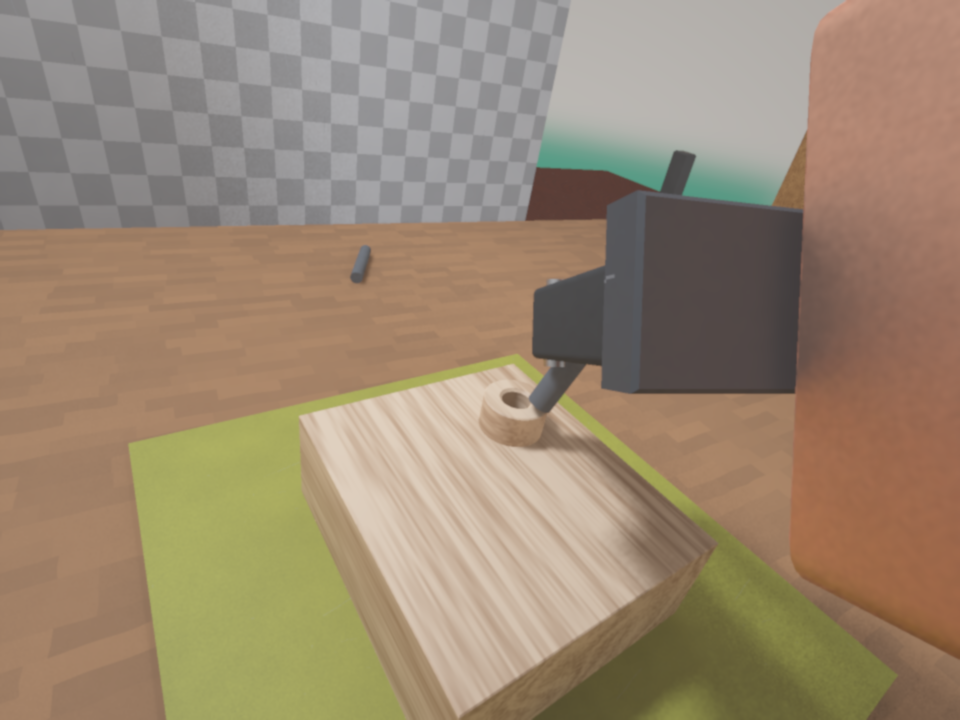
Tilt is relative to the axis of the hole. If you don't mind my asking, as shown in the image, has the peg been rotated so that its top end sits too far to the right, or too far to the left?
Its top end sits 20° too far to the right.
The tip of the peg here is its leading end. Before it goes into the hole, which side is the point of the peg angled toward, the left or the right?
It's angled toward the left.
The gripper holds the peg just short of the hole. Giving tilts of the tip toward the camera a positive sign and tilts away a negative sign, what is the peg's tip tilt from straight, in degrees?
+10°
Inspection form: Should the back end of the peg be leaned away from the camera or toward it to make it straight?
The back end should be leaned 10° toward the camera.
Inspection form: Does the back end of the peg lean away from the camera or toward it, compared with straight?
The back end leans 10° away from the camera.
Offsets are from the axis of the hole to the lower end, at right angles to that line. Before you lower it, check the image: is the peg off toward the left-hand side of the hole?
No
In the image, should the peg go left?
Yes
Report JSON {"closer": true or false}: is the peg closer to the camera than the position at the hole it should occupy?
{"closer": true}
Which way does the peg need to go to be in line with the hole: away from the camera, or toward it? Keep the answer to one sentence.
It needs to go away from the camera.
